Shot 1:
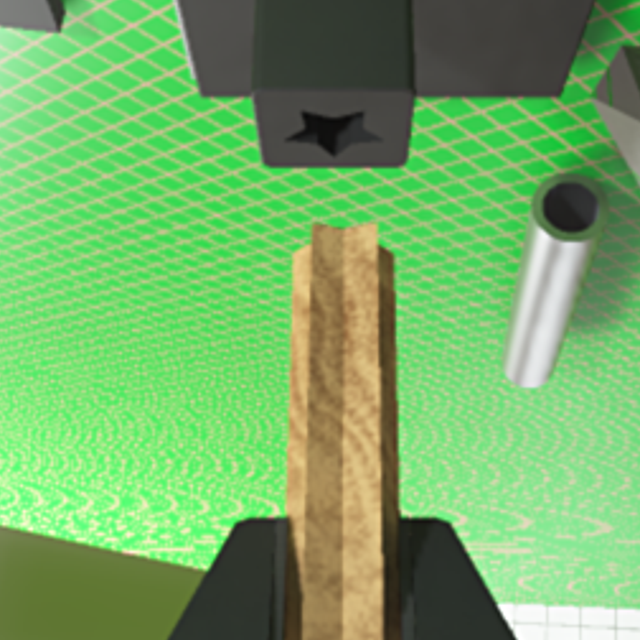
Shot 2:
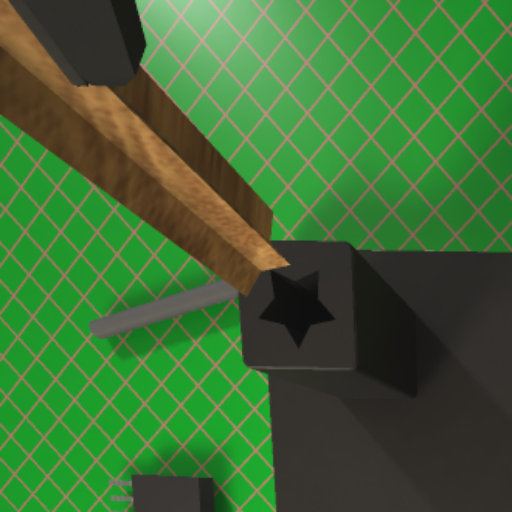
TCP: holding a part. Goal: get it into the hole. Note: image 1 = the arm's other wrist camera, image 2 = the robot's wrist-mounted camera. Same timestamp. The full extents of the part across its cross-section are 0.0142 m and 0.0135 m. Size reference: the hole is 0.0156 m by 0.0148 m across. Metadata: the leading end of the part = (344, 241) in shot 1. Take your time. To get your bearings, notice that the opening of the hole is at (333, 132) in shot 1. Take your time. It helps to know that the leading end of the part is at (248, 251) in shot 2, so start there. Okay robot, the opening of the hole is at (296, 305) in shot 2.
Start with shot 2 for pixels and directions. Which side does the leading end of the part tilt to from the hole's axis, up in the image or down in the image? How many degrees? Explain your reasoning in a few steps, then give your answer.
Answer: Leading end at (248, 251)
30 mm back along its center line: (86, 108)
If it were straight, that would be at (90, 141)
The difference has a component of 35.0 px up in the image
At about 10.36 px/mm, that's 35.0 / 10.36 = 3.4 mm
Its rear end leans asin(3.4 / 30) = 7° that way, so its leading end points down in the image
=> 7° down
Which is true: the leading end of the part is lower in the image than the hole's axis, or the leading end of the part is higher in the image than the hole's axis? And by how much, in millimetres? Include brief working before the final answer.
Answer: Leading end at (248, 251), hole at (296, 305)
Gap along the axis ≈ 18.8 mm
Pushed straight in, it lands at (303, 289)
Its miss has a component of 15.6 px up in the image
Scale that way ≈ 5.41 px/mm
Offset = 15.6 / 5.41 = 2.9 mm
=> 2.9 mm higher
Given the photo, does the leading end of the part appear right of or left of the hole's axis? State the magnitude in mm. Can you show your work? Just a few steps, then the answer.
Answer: Leading end at (248, 251), hole at (296, 305)
Gap along the axis ≈ 18.8 mm
Pushed straight in, it lands at (303, 289)
Its miss has a component of 8.1 px right
Scale that way ≈ 5.05 px/mm
Offset = 8.1 / 5.05 = 1.6 mm
=> 1.6 mm right
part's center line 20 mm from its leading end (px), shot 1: (343, 376)
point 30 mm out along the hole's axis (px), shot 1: (333, 325)
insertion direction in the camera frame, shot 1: [0.00, -0.90, 0.43]
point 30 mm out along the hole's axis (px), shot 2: (194, 242)
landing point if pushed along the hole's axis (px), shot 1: (344, 123)
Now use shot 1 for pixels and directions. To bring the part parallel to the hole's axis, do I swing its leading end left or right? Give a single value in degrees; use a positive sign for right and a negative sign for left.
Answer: 0
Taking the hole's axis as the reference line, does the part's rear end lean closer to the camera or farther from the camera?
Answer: closer
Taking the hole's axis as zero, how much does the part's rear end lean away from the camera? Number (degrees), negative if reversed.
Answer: -6
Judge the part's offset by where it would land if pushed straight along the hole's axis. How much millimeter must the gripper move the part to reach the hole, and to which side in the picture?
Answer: 1.5 mm to the left
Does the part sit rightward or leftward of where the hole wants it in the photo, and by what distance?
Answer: Rightward, 1.5 mm
